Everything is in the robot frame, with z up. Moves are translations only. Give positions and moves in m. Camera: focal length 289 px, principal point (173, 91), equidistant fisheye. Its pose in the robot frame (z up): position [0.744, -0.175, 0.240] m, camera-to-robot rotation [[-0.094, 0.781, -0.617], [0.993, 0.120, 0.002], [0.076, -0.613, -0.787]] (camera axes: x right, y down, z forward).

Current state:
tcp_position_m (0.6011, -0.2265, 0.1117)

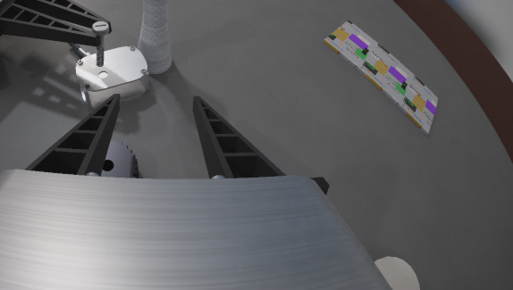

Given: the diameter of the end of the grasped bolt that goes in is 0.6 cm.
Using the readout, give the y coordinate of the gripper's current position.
-0.2265 m
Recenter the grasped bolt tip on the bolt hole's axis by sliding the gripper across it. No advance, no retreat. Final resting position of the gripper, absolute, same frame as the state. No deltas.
(0.6016, -0.2251, 0.1117)
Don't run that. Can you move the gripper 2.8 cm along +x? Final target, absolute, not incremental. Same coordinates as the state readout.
(0.6291, -0.2265, 0.1117)
